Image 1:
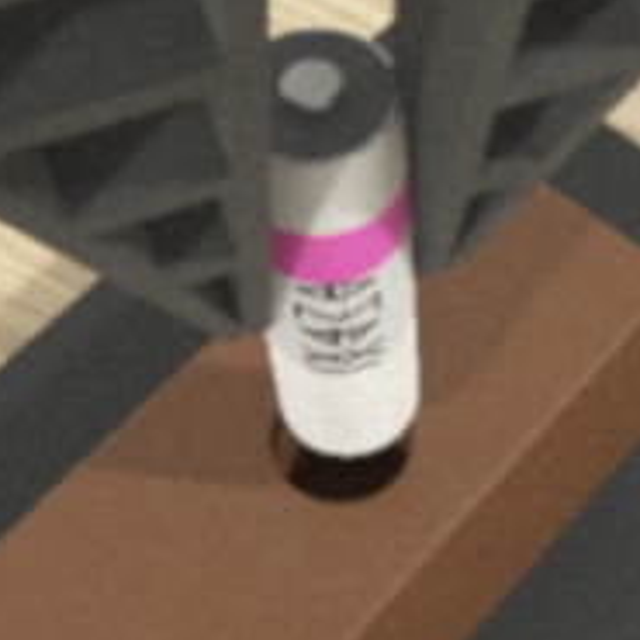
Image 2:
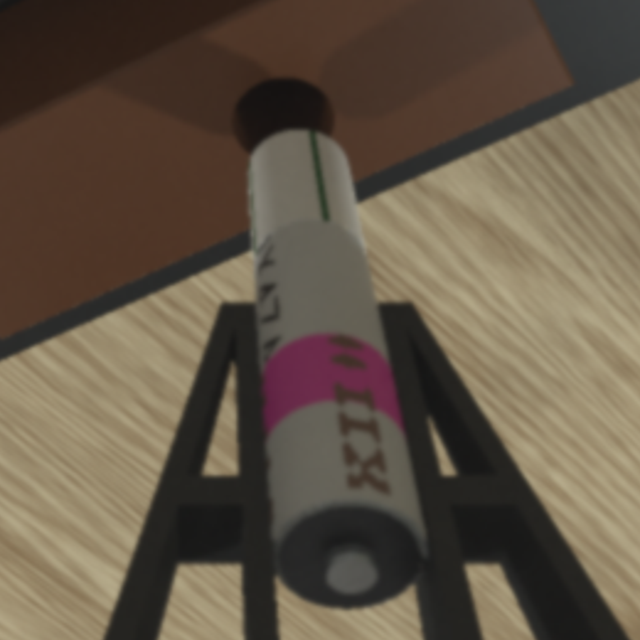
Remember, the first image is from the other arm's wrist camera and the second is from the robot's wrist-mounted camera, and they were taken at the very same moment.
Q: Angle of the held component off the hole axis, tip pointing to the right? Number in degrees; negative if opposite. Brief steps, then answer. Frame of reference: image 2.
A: Tip at (297, 170)
50 mm back along its center line: (349, 560)
If it were straight, that would be at (359, 560)
The difference has a component of 9.4 px to the left
At about 11.07 px/mm, that's 9.4 / 11.07 = 0.8 mm
Its back end leans asin(0.8 / 50) = 1° that way, so its tip points to the right
Final answer: 1
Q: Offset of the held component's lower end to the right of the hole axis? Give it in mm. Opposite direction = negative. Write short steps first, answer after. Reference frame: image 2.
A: Tip at (297, 170), hole at (283, 121)
Gap along the axis ≈ 10.1 mm
Pushed straight in, it lands at (290, 123)
Its miss has a component of 6.9 px to the right
Scale that way ≈ 6.54 px/mm
Offset = 6.9 / 6.54 = 1.1 mm
Final answer: 1.1
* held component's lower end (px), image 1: (349, 394)
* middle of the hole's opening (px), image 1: (341, 437)
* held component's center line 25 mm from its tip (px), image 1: (333, 264)
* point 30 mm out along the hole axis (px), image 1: (327, 292)
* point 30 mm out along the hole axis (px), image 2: (306, 282)
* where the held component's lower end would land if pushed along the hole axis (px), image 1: (353, 438)
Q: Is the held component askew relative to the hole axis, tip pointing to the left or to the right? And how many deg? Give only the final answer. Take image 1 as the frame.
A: 1° right
